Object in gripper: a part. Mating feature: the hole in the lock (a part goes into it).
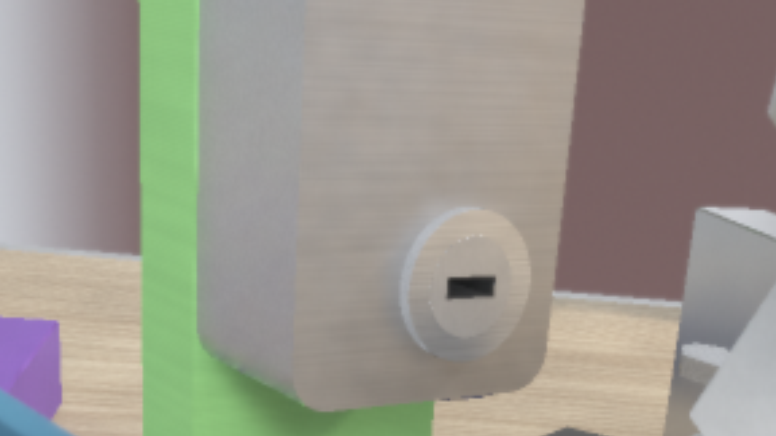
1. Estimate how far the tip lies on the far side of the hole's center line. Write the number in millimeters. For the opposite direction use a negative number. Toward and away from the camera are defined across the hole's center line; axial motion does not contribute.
0
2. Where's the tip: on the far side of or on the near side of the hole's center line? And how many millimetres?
0 mm
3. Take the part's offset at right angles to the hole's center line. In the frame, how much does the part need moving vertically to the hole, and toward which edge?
1 mm, toward the bottom edge
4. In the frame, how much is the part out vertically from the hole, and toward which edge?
1 mm, toward the top edge
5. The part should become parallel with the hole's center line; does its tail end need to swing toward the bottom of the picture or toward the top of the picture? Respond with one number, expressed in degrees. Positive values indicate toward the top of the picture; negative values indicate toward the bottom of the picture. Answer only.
0
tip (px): [687, 355]
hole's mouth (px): [471, 287]
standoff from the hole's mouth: 42 mm
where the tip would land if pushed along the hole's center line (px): [471, 280]
